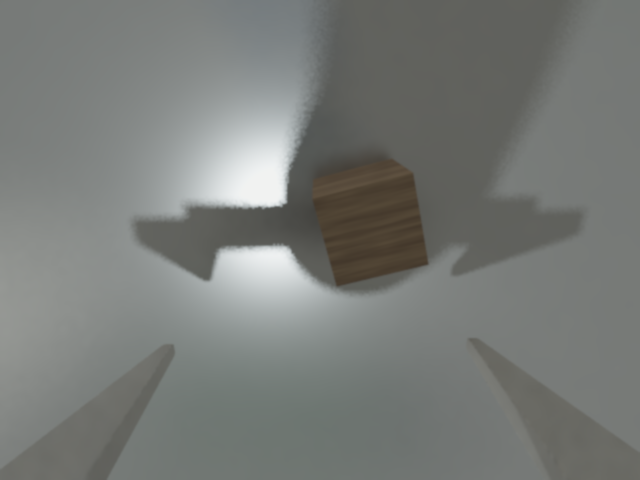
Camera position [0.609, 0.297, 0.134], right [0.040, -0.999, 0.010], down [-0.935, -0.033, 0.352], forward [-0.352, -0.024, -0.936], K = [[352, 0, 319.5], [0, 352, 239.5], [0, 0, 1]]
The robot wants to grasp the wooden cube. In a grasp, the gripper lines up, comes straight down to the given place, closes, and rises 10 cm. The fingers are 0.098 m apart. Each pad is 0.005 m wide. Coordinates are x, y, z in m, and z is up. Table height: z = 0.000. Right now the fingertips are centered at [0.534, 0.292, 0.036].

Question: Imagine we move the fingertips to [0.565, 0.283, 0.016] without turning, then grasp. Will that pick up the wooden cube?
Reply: Yes.
